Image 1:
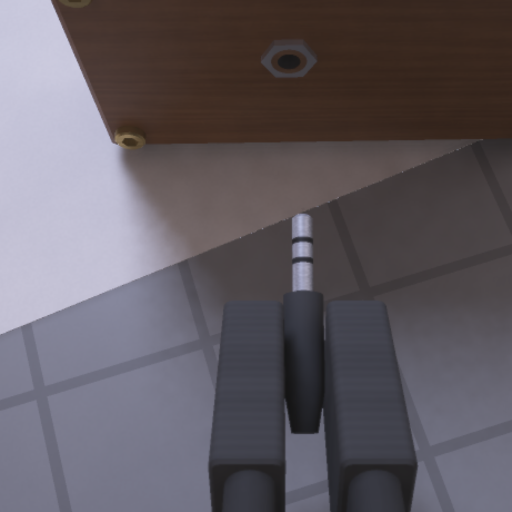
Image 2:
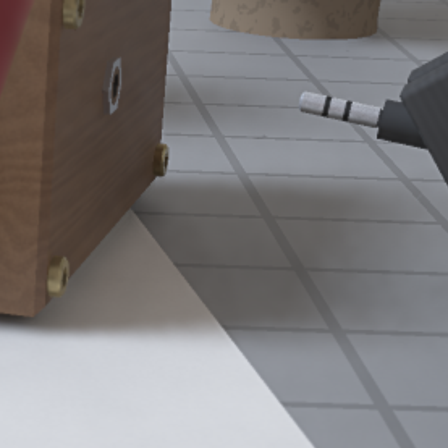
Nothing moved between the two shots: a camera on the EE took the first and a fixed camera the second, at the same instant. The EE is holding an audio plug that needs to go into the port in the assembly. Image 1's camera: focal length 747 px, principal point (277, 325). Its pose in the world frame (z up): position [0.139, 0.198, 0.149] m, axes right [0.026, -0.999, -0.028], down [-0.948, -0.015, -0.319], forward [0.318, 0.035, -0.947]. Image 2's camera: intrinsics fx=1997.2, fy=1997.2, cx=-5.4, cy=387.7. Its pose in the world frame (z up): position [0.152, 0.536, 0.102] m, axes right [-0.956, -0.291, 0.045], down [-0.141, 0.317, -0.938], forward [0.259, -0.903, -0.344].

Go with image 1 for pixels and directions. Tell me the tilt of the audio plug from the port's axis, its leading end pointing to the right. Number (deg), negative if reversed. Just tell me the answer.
-0.1
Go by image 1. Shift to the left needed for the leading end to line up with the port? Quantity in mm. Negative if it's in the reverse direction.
+2.1
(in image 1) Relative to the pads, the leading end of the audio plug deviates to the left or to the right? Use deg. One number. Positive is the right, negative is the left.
-0.3
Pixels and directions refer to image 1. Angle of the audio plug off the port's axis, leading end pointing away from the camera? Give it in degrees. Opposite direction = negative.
-6.8
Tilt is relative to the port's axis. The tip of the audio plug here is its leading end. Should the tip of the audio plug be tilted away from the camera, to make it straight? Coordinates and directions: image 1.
Yes
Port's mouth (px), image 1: (289, 61)
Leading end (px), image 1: (302, 216)
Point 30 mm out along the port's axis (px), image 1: (289, 207)
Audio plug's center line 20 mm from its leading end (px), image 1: (303, 330)
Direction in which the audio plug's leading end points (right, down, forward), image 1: [0.00, -0.98, 0.20]
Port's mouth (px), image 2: (115, 85)
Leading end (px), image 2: (300, 100)
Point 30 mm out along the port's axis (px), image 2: (288, 102)
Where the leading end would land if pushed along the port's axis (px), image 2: (117, 82)
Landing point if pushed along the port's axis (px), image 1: (300, 61)
